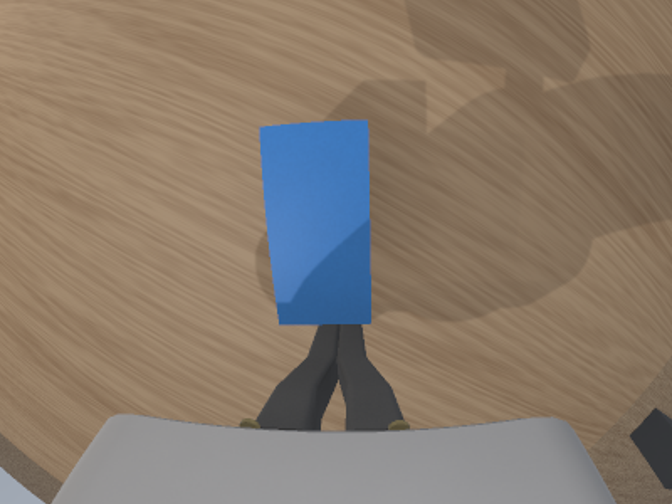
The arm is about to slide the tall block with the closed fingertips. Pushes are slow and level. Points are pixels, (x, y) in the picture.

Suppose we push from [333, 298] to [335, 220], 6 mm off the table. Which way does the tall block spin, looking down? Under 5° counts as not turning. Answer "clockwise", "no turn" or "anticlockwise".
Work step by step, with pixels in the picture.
In the picture, it goes mostly up.
The center of mass is at [330, 205]. Projected to the push's height, it's at [336, 194].
The push's line passes through the center of mass.
Pushing up, through the center of mass, slides it with almost no turn.
Answer: no turn
